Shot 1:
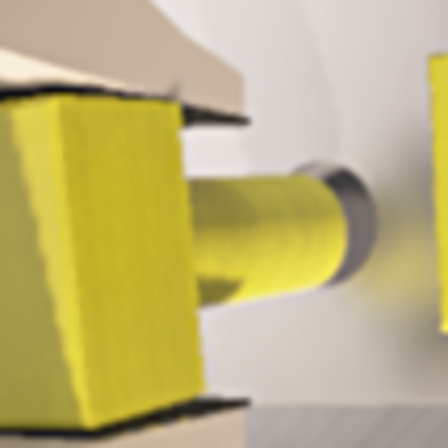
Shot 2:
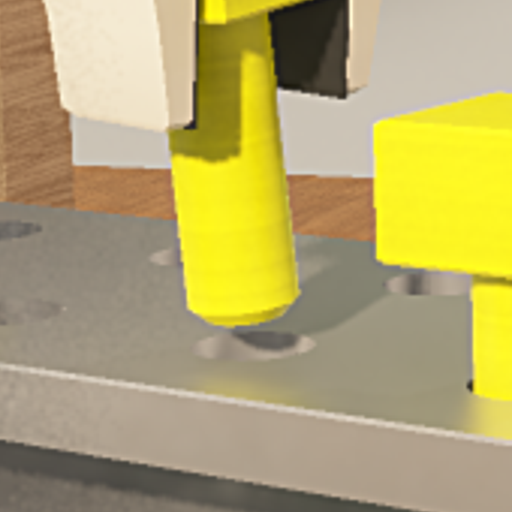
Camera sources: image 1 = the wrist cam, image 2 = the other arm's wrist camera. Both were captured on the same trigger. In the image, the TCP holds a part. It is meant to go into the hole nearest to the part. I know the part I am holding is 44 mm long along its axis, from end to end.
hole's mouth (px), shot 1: (320, 224)
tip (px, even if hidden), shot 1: (303, 230)
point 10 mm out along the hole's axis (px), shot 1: (267, 221)
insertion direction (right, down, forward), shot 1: [0.38, 0.00, 0.92]
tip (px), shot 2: (245, 314)
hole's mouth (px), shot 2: (252, 345)
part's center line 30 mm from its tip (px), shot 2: (210, 15)
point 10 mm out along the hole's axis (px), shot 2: (248, 246)
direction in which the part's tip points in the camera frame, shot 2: [0.10, 0.98, 0.18]
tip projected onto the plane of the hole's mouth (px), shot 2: (246, 347)
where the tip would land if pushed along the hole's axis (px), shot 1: (319, 231)

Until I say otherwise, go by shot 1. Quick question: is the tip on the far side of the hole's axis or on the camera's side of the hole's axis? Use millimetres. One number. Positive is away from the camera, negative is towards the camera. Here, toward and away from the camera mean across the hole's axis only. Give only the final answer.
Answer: 0.1

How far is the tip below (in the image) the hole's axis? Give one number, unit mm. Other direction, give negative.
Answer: 0.7

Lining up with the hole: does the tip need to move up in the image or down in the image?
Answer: up

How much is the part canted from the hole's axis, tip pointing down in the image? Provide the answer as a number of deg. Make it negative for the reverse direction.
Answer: -5

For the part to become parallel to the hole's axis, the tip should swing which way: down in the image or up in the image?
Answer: down
